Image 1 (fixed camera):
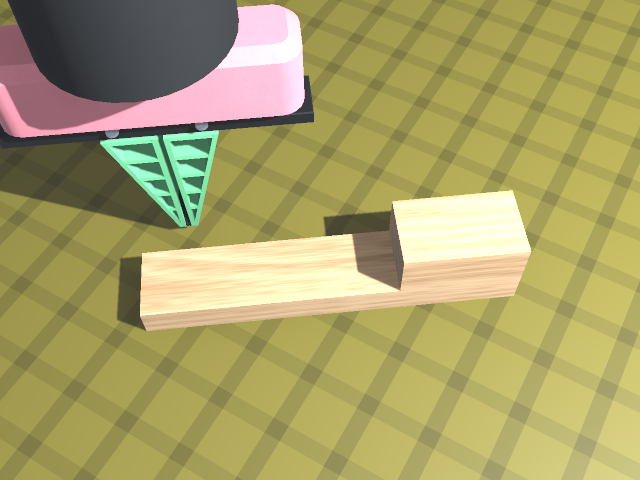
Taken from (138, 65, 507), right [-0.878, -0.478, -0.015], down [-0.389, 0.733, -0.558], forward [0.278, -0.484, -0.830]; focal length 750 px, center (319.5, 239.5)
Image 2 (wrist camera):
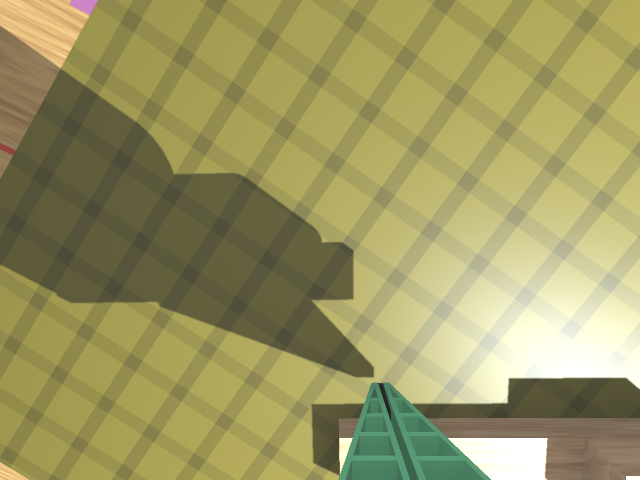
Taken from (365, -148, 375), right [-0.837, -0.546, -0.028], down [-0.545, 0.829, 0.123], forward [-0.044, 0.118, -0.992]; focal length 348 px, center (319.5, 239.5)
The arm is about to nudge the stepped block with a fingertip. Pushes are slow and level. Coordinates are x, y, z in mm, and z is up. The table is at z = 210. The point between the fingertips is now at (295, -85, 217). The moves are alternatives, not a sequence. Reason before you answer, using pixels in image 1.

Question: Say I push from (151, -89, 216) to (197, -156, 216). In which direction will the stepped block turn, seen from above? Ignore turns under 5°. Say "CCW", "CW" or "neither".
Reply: Center of mass: (369, 263)
Path: (473, 345) to (438, 195)
Looking along the push, its line passes 39 mm right of the center of mass.
Pushing on the right turns it counterclockwise.
Answer: CCW

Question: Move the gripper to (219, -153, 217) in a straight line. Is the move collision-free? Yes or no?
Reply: Path of the gripper's tip: (189, 221) to (394, 179)
Height above the table: 7 mm to 7 mm
Nothing is in the way.
Answer: Yes

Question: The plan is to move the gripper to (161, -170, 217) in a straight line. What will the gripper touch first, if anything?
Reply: Path of the gripper's tip: (189, 221) to (519, 199)
Height above the table: 7 mm to 7 mm
Nothing is in the way.
Answer: Nothing

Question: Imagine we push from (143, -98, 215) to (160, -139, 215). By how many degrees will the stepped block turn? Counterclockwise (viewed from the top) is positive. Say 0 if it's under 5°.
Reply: Center of mass: (369, 263)
Path: (500, 337) to (497, 251)
Looking along the push, its line passes 58 mm right of the center of mass.
Pushing on the right turns it counterclockwise.
Answer: 17

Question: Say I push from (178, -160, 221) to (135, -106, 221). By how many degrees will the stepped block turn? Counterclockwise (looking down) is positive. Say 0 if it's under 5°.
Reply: Center of mass: (369, 263)
Path: (481, 196) to (526, 323)
Looking along the push, its line passes 60 mm left of the center of mass.
Pushing on the left turns it clockwise.
Answer: -33
